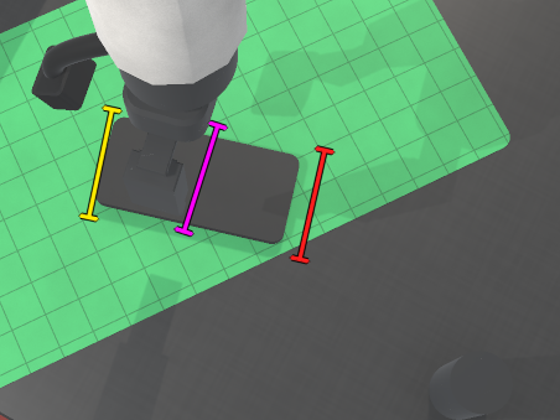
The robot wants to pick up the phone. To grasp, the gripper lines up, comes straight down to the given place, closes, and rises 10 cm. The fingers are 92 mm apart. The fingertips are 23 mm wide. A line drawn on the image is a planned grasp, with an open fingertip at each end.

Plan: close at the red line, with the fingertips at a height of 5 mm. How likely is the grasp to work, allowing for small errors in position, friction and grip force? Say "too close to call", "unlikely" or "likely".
unlikely
